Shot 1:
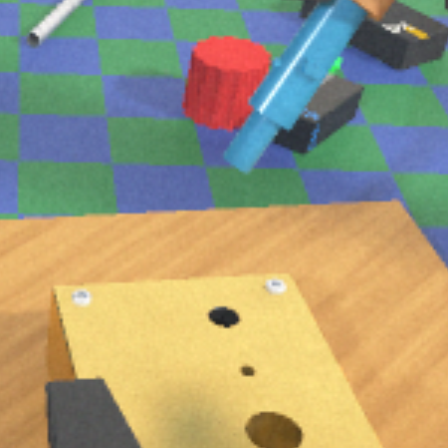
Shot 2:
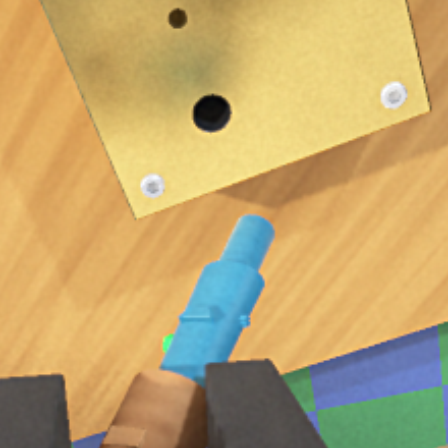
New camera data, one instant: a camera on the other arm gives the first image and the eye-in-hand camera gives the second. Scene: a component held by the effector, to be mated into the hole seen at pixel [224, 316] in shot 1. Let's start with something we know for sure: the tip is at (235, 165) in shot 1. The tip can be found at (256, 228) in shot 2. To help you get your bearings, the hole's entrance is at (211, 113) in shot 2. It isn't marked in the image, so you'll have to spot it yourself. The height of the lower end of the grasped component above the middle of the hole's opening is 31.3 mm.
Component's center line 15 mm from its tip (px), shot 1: (285, 91)
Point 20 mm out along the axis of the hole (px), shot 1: (245, 235)
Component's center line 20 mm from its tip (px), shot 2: (208, 331)
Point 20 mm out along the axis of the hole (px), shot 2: (220, 163)
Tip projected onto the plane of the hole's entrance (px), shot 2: (238, 142)
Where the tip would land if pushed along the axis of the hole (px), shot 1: (203, 297)

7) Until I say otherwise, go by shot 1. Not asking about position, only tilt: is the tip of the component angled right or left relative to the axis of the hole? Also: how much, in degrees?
22.2 deg left

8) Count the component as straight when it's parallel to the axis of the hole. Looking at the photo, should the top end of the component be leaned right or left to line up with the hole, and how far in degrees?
Left, 22.2°

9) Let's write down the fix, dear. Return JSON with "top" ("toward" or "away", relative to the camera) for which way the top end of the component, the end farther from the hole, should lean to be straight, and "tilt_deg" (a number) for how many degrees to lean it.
{"top": "toward", "tilt_deg": 23.9}

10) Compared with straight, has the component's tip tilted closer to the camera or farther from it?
Closer to the camera.

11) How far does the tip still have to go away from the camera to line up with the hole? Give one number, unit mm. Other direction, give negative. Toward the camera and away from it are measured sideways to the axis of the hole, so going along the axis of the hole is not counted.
-4.8

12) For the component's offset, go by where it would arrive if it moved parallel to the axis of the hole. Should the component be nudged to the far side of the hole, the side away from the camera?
No

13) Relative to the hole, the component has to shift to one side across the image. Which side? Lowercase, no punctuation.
right

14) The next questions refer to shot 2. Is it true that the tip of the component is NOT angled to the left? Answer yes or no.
yes

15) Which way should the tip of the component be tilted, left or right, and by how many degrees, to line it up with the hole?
Left, 27.8 degrees
